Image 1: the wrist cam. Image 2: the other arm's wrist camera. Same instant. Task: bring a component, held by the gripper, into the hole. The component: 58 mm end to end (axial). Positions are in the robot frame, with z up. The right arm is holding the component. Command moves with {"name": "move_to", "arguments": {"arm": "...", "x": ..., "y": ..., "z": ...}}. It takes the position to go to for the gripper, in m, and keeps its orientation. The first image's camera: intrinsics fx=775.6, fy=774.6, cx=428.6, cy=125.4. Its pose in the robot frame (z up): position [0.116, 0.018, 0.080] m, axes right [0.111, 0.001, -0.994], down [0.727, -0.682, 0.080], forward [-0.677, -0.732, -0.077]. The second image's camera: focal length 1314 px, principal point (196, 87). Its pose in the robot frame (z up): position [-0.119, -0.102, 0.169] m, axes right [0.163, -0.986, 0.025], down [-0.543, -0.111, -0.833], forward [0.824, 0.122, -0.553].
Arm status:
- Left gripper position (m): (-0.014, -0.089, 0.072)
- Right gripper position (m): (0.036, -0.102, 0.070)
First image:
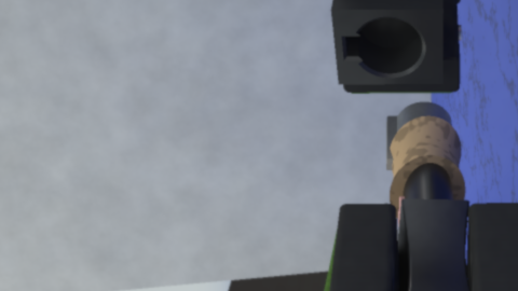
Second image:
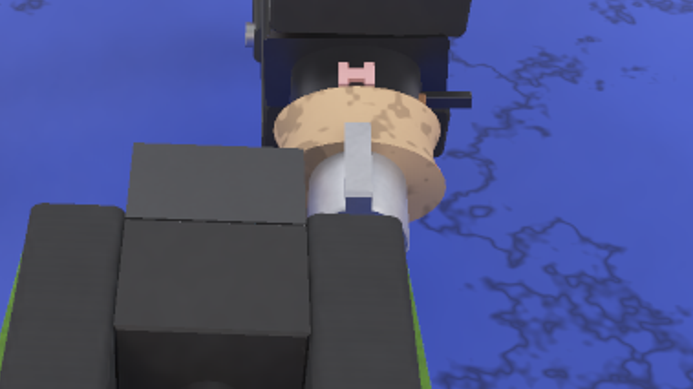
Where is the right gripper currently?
(0.036, -0.102, 0.070)
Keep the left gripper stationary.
{"name": "move_to", "arguments": {"arm": "left", "x": -0.014, "y": -0.089, "z": 0.072}}
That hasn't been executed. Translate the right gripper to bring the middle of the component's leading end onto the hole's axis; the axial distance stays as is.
{"name": "move_to", "arguments": {"arm": "right", "x": 0.033, "y": -0.085, "z": 0.077}}
